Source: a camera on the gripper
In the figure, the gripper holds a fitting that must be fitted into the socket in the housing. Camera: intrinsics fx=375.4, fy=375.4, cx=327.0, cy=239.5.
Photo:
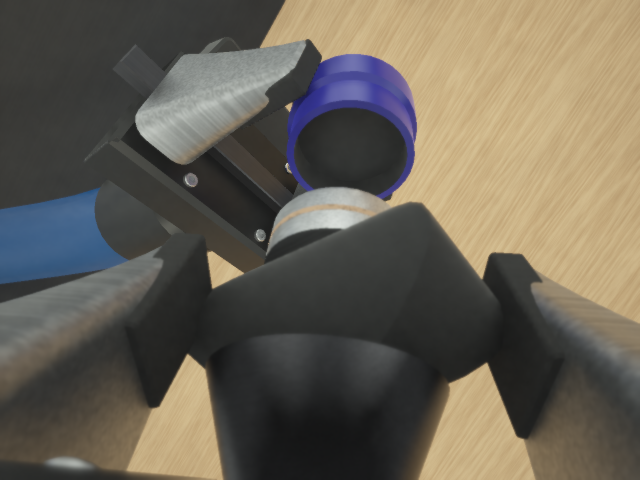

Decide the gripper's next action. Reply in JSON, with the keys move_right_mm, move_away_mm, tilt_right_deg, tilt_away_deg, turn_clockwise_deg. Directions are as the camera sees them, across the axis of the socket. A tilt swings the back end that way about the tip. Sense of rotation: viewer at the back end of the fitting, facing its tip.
{"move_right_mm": 1.3, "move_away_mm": -1.6, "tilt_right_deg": 1, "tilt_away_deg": 0, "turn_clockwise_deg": 0}
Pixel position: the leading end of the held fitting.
[339, 234]
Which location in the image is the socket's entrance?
[349, 159]
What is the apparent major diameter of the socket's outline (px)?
113 px
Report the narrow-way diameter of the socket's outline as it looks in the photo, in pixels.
93 px
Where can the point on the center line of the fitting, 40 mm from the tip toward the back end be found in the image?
[323, 412]
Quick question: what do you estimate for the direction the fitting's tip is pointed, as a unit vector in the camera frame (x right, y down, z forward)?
[0.09, -0.76, 0.65]
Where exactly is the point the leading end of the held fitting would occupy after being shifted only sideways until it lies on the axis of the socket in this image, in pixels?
[345, 230]
